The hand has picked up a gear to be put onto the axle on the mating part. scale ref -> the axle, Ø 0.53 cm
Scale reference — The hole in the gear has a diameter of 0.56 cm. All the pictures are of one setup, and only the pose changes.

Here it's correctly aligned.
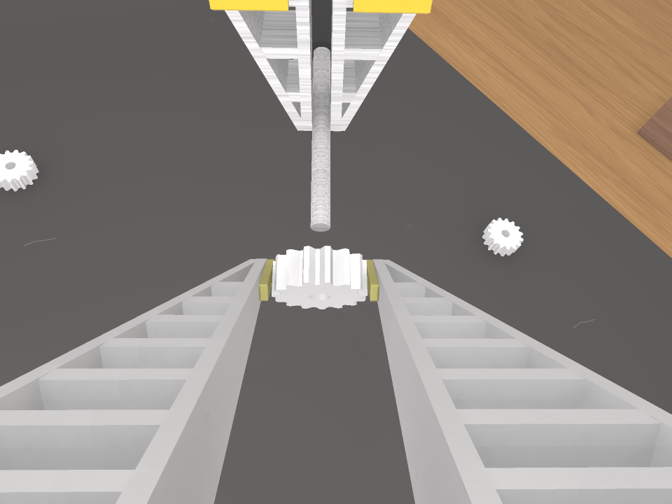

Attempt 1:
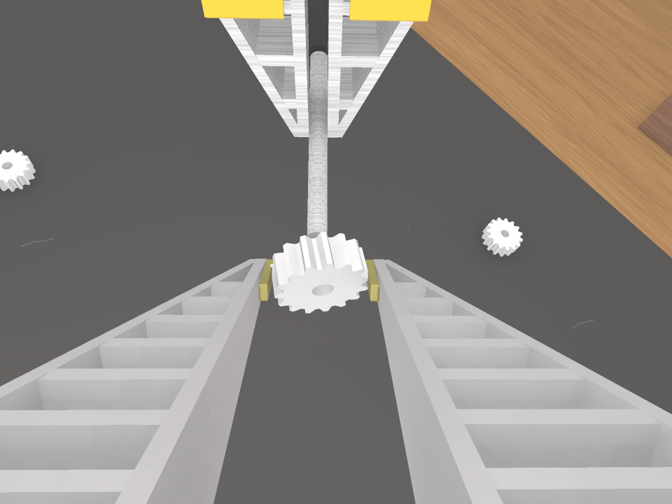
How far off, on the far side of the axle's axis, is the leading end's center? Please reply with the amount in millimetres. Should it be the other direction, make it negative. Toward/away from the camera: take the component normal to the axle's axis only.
0.1
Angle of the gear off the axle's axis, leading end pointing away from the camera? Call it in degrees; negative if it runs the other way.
13
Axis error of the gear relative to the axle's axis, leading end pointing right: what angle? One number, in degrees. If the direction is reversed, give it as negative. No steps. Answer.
-10
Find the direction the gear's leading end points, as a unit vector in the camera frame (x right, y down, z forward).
[-0.19, -0.82, 0.54]

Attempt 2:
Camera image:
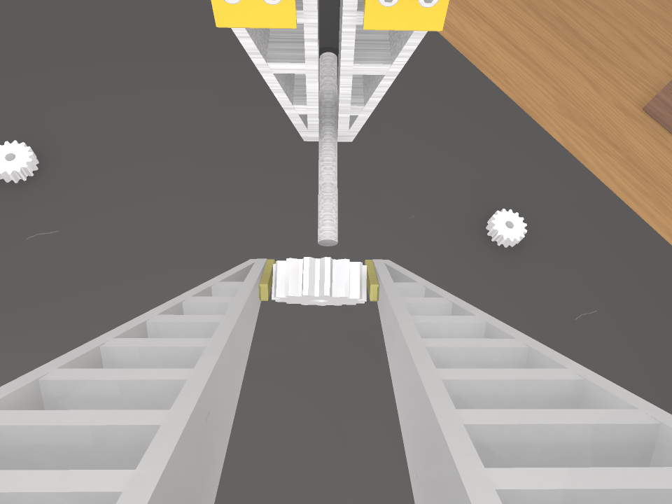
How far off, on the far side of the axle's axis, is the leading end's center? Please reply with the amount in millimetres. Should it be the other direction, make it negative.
-0.8
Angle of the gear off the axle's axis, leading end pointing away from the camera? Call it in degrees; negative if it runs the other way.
-7
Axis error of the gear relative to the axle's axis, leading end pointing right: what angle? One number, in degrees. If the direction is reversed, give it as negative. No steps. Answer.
1
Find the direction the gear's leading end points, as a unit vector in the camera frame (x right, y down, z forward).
[0.02, -0.98, 0.21]

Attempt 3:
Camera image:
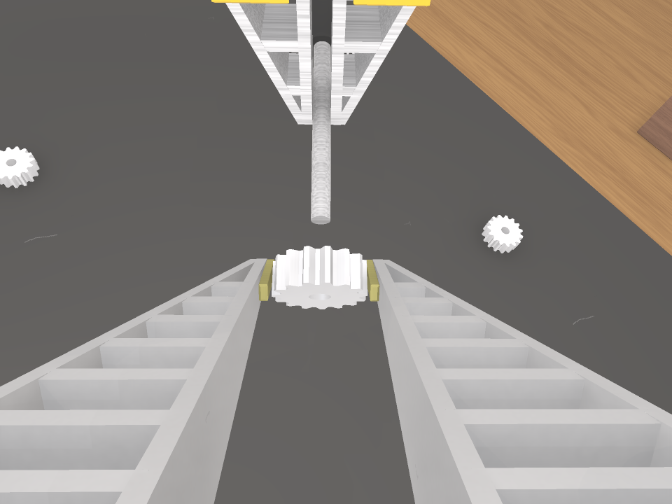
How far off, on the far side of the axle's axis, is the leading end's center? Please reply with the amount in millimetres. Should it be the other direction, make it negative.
0.1
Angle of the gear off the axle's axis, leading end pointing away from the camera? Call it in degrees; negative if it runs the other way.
0
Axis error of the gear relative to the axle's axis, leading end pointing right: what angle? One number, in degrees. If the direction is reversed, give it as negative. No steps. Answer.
0
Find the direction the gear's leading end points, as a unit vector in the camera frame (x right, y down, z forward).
[0.00, -0.93, 0.37]

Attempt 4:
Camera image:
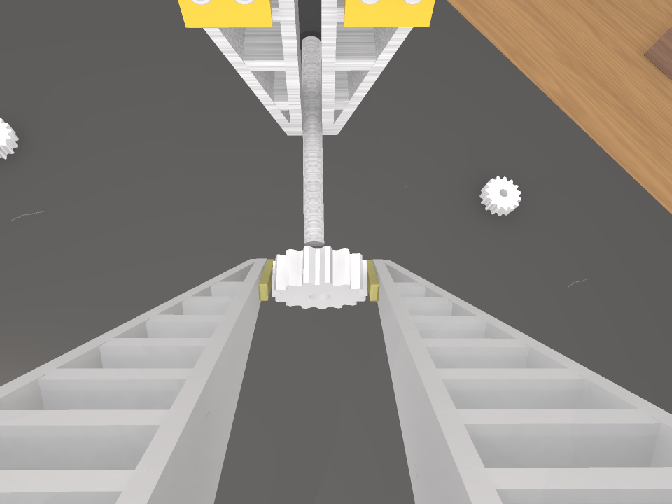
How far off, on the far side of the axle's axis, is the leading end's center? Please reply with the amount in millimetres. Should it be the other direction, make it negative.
1.3
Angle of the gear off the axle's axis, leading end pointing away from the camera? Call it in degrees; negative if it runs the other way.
8
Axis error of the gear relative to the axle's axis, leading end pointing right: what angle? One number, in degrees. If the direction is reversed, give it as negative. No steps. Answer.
1
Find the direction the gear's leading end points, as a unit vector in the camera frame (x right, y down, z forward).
[0.00, -0.93, 0.37]

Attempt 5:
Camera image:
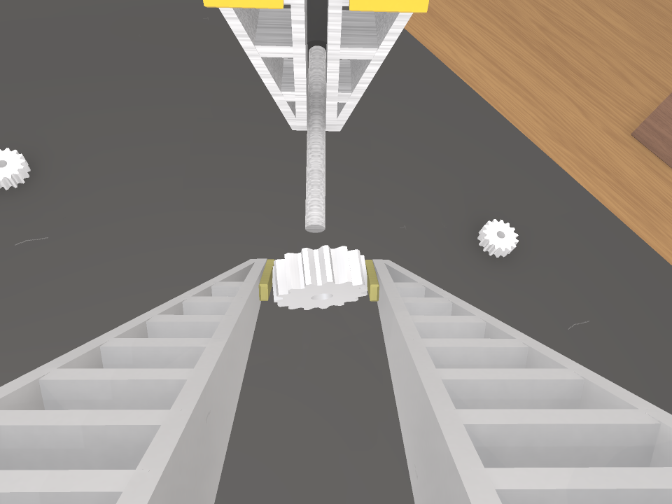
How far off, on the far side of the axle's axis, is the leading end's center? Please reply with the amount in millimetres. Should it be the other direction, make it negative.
1.3
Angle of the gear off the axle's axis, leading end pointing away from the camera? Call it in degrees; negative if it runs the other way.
0
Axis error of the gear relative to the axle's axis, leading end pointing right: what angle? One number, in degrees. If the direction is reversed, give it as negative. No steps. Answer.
-7
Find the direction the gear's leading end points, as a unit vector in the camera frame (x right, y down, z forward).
[-0.12, -0.93, 0.35]
